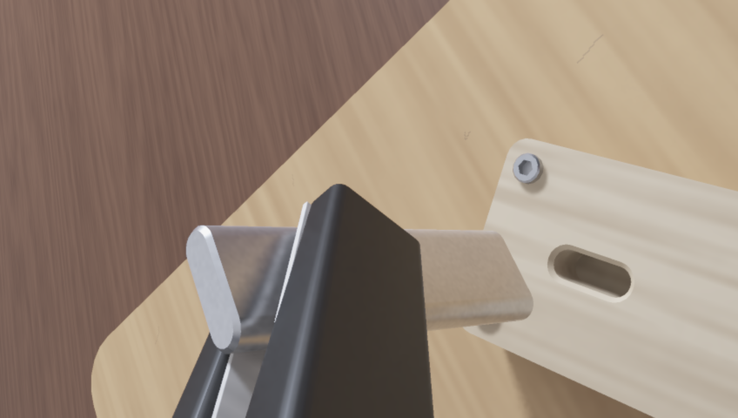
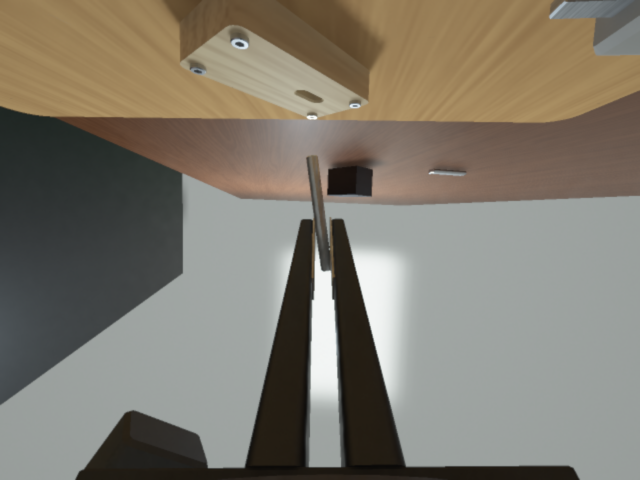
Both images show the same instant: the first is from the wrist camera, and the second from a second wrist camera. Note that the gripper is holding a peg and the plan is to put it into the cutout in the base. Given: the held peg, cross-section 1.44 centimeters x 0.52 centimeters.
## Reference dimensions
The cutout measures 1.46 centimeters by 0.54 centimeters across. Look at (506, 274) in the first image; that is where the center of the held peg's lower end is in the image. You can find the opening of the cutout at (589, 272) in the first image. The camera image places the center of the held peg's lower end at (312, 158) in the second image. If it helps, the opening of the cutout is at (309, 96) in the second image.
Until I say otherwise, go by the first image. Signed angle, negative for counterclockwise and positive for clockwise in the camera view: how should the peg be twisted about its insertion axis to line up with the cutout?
-41°
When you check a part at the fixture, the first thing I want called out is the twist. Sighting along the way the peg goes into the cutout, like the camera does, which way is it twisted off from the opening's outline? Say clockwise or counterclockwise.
clockwise
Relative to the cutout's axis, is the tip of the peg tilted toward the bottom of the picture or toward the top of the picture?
up
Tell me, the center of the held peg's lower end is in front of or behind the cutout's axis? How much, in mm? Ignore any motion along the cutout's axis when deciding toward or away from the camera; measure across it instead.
behind, 1.2 mm
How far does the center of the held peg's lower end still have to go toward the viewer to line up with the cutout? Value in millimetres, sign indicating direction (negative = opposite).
1.2
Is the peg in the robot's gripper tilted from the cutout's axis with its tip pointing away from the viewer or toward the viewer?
toward
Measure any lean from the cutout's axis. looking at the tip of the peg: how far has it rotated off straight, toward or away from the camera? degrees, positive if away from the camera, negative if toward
-7°
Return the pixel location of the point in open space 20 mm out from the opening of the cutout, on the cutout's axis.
(537, 264)
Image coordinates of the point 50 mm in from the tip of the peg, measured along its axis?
(219, 287)
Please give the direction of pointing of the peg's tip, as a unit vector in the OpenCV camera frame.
[0.72, 0.03, 0.69]
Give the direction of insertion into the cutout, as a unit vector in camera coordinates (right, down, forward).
[0.62, 0.12, 0.78]
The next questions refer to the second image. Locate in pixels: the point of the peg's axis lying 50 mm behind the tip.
(326, 265)
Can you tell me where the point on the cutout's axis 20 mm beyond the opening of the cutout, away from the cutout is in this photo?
(307, 142)
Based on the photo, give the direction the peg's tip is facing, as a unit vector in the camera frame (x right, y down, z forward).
[-0.13, -0.99, -0.08]
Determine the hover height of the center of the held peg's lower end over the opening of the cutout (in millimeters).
27.2 mm
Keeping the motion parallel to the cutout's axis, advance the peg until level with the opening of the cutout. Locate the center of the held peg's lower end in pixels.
(314, 96)
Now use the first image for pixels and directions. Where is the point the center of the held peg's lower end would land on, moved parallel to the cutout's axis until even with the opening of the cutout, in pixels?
(581, 283)
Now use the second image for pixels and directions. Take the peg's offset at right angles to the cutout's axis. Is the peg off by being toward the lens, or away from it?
Toward the lens, 1.1 mm.
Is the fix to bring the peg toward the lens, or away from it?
Away from the lens, 1.1 mm.
